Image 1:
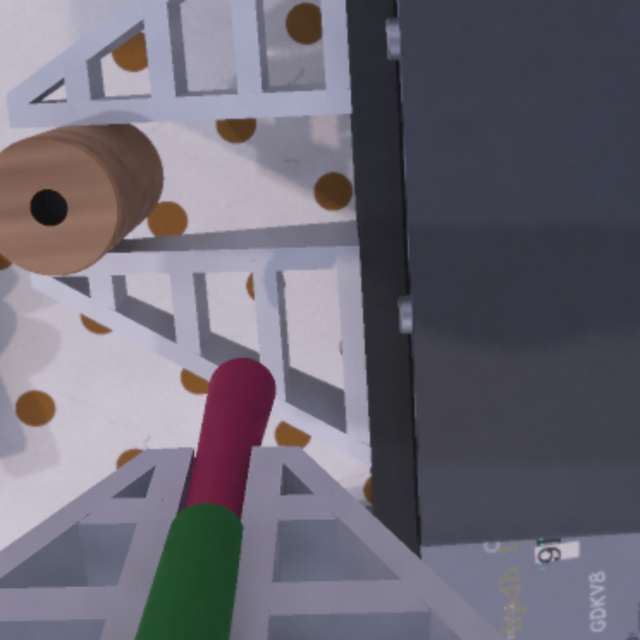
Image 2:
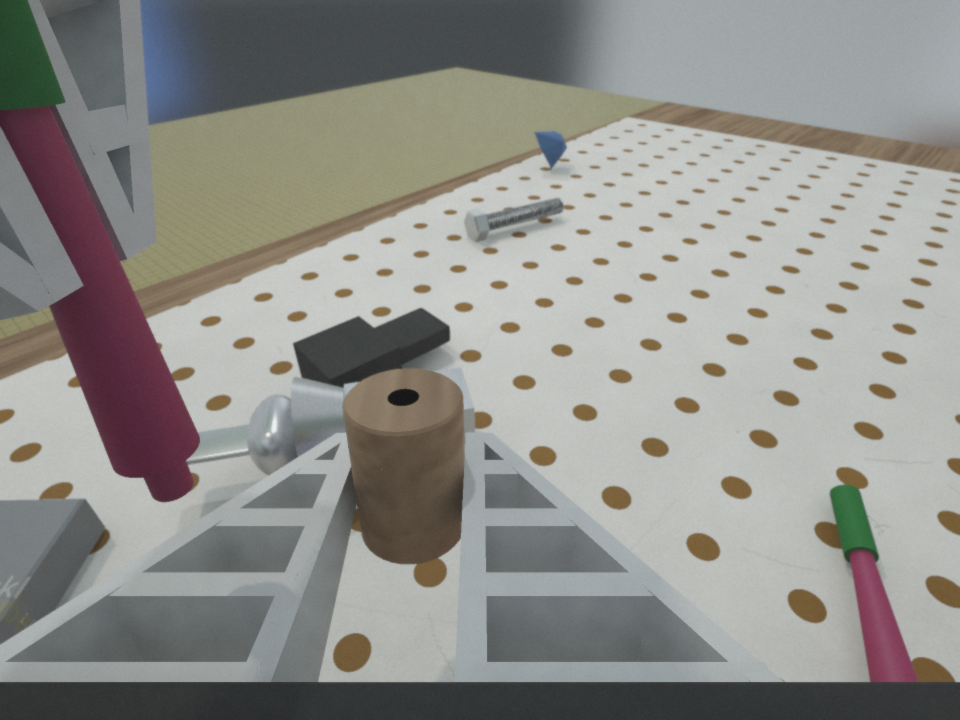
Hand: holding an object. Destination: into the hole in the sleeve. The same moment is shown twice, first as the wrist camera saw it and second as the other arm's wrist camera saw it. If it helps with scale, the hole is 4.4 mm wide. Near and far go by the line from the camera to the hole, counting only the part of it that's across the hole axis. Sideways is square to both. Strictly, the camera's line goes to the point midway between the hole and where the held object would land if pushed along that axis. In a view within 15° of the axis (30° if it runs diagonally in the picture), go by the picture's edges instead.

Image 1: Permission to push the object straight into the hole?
Not yet. Shift the object 22.9 mm left and 19.1 mm up in the image. Then push it straight in.
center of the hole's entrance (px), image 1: (48, 207)
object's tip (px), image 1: (246, 372)
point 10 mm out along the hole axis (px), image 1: (17, 226)
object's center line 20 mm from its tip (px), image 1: (227, 450)
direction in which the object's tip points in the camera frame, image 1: [-0.03, -0.24, 0.97]
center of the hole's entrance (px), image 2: (403, 397)
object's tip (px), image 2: (173, 488)
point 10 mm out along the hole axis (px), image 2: (397, 332)
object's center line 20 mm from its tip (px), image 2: (97, 309)
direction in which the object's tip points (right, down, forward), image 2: [0.02, 0.86, 0.52]
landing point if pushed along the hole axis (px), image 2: (182, 513)
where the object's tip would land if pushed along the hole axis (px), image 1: (249, 362)
